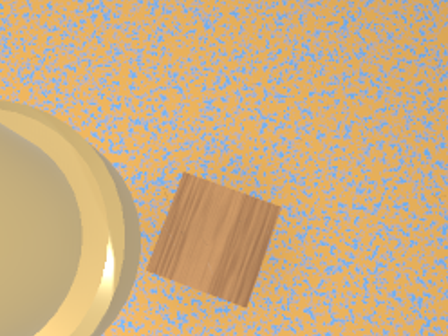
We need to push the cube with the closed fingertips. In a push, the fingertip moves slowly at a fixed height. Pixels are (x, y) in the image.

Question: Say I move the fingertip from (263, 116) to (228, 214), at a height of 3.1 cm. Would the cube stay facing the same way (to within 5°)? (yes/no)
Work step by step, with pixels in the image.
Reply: In the image, it goes mostly down.
The center of mass is at (214, 240).
The push's line passes through the center of mass.
Pushing down, through the center of mass, slides it with almost no turn.
Answer: yes
